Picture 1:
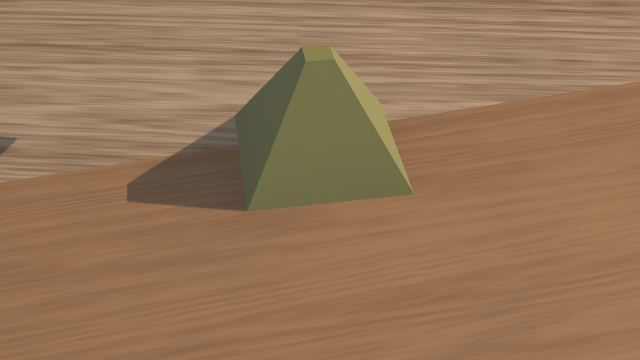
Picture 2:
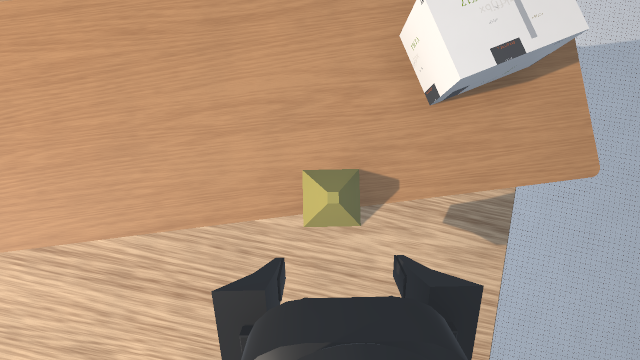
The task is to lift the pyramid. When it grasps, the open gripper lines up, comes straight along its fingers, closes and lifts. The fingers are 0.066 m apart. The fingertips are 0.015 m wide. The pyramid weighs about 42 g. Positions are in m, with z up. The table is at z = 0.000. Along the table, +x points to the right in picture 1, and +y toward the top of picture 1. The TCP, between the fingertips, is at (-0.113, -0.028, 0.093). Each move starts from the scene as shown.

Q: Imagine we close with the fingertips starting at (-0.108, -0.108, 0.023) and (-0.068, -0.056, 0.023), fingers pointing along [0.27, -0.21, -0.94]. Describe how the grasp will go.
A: It slips out of the fingers as they lift.

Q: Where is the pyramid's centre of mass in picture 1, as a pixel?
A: (318, 124)

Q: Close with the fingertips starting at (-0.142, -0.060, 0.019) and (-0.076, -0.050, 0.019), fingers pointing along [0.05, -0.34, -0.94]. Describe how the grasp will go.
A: It slips out of the fingers as they lift.

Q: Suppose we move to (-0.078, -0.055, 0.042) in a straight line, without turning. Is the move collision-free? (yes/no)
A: yes

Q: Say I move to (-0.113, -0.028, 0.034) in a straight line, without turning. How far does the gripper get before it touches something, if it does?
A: All the way

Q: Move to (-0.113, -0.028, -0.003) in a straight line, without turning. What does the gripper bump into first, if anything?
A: The table
